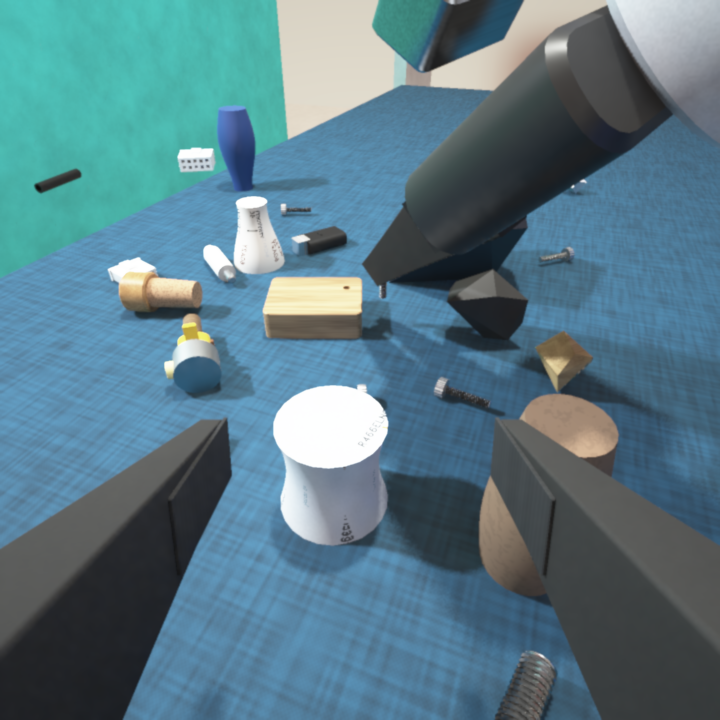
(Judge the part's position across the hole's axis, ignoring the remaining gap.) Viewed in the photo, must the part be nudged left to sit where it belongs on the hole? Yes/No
Yes
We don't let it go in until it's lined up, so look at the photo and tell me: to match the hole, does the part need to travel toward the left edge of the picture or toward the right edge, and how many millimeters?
Toward the left edge, 20.5 mm
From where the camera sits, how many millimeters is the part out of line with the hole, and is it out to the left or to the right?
20.5 mm, to the right
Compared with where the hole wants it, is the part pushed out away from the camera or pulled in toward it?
Pulled in
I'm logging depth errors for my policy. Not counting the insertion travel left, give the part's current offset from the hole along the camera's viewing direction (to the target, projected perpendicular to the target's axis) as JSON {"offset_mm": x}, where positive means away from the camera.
{"offset_mm": -13.2}
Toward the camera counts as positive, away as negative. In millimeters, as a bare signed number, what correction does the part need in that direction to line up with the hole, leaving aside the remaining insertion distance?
-13.2
